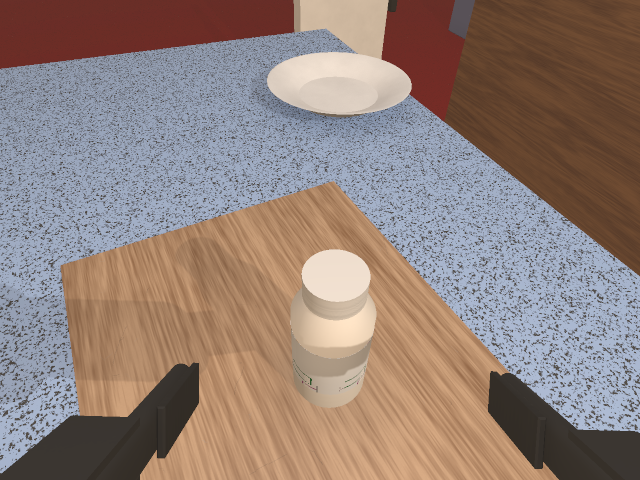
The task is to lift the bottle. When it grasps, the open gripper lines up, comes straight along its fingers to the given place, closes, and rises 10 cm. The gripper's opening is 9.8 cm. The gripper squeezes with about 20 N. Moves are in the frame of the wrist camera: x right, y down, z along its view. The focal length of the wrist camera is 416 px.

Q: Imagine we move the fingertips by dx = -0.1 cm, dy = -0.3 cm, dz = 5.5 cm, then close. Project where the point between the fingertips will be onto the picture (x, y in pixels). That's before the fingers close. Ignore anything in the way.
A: [335, 339]

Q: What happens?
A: It's held firmly, and lifts cleanly.

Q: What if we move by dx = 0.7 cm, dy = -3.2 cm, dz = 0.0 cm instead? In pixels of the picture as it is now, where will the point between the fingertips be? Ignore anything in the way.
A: [364, 293]

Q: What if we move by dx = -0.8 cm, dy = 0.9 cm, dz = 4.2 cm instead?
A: [319, 374]

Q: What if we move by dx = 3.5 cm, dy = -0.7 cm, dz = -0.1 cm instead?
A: [449, 367]

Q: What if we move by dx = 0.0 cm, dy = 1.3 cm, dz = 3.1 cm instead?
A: [339, 390]

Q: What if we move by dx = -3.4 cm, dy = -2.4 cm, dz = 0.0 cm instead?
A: [242, 316]

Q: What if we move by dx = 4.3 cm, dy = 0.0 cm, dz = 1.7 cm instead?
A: [455, 371]

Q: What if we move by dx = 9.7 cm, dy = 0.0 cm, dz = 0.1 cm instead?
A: [628, 385]
